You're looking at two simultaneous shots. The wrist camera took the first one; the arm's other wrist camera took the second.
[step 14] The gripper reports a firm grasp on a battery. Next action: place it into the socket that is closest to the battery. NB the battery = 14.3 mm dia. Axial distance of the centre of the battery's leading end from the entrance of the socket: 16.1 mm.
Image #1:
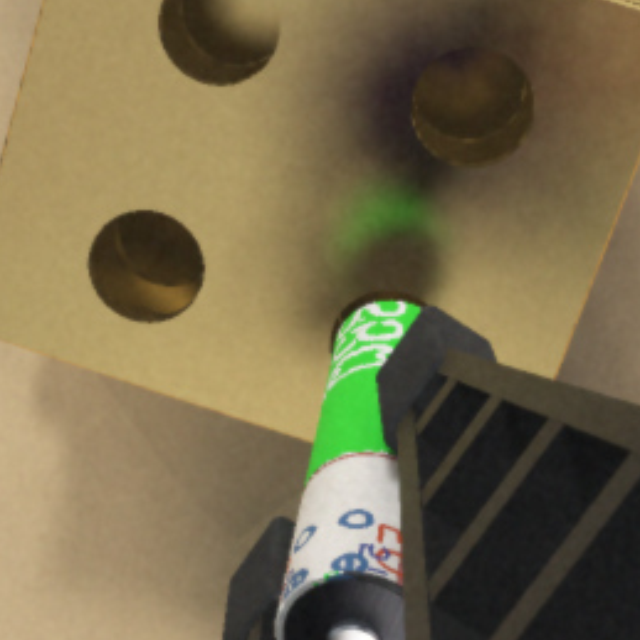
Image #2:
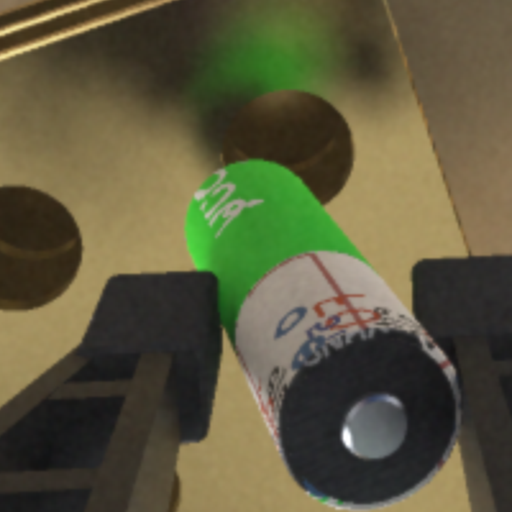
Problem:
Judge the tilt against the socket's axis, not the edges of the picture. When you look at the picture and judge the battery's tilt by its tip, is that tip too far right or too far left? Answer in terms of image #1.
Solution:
The tip is too far right.
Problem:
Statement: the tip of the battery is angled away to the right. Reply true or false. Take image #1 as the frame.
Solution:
true
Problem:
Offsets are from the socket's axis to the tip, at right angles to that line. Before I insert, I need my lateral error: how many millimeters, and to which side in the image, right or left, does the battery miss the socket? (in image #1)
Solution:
0.6 mm, right
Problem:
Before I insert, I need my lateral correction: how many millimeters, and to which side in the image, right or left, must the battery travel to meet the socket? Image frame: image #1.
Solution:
0.6 mm, left
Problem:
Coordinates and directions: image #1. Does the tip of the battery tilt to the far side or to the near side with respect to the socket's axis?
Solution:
Near side
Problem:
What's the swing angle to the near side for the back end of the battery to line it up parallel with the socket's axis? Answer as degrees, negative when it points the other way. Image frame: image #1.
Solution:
10
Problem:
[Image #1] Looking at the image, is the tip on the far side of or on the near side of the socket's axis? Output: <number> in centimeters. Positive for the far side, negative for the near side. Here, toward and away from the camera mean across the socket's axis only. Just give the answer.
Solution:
-0.54
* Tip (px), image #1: x=393, y=351
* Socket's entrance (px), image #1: x=388, y=346
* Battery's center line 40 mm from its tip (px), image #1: x=364, y=565
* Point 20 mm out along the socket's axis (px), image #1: x=385, y=405
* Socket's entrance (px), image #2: x=288, y=153
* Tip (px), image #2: x=250, y=223
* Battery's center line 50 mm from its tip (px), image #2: x=373, y=421
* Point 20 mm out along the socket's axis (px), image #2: x=297, y=212
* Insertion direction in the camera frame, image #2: [-0.09, -0.20, 0.97]
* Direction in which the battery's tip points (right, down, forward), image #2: [-0.26, -0.14, 0.96]
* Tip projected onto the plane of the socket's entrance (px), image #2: x=247, y=175
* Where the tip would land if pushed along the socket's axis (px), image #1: x=395, y=308
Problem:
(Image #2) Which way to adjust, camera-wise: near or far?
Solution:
Near.
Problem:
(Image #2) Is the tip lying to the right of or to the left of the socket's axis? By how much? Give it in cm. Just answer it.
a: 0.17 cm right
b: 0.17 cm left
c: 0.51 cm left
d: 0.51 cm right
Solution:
c
